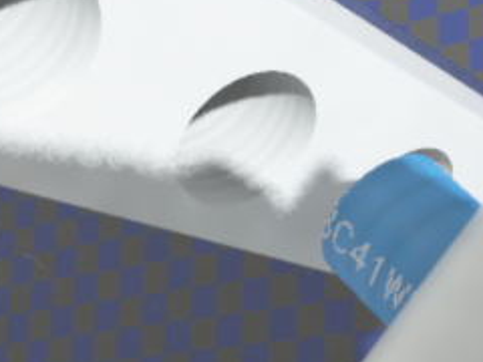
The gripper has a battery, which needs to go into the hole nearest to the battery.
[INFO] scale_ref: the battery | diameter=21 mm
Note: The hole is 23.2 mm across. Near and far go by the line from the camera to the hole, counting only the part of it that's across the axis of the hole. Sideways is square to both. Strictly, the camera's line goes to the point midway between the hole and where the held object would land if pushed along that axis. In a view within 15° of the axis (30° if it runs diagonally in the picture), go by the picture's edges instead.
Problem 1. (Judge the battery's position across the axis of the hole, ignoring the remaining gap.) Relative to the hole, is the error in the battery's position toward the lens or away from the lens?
Away from the lens
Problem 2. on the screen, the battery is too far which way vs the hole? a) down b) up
b
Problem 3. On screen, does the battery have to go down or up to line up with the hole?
Down
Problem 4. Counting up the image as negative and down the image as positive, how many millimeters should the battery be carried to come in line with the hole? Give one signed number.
+5.5 mm
